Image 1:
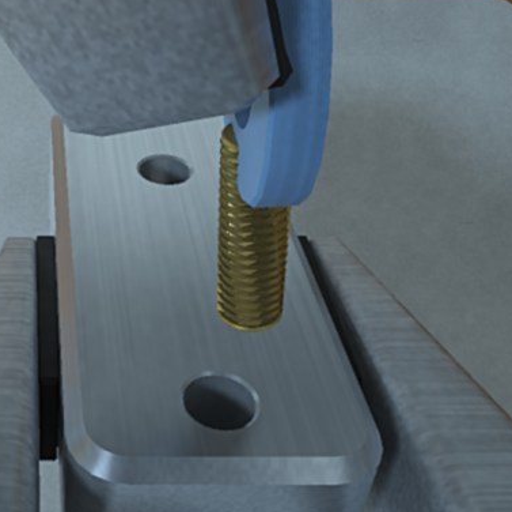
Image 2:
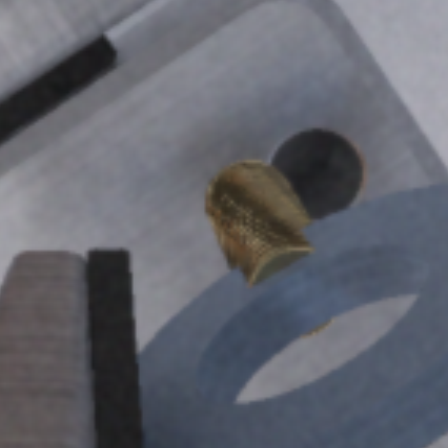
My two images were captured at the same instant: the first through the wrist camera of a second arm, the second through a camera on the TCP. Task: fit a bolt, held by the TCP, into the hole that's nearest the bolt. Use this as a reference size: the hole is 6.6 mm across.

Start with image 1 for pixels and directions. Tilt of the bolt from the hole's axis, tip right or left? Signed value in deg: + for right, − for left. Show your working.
Tip at (249, 311)
20 mm back along its center line: (258, 118)
If it were straight, that would be at (288, 120)
The difference has a component of 29.4 px left
At about 13.2 px/mm, that's 29.4 / 13.2 = 2.2 mm
Its rear end leans asin(2.2 / 20) = 6° that way, so its tip points right
=> 6

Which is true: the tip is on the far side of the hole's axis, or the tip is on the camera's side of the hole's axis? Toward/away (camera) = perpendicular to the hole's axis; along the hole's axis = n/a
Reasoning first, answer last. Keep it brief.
Image 1: tip at (249, 311), hole at (219, 399)
Image 2: tip at (247, 200), hole at (316, 175)
Let g be the gap along the axis, d the offset away from image 1's camera, and s the offset to the right in image 1
s ≈ 1.1 mm
In image 1 it looks 8.3 mm out along the axis: 0.69 g + 0.73 d - 0.01 s = 8.3
In image 2 it looks -4.5 mm across the axis (right is positive): -0.91 d + 0.42 s = -4.5
Solving: g = 6.3 mm, d = 5.5 mm
=> Far side
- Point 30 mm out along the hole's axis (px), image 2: (400, 273)
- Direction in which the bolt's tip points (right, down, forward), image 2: [-0.03, -0.29, 0.96]
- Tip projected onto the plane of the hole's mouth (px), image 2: (236, 182)
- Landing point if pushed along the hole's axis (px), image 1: (239, 361)
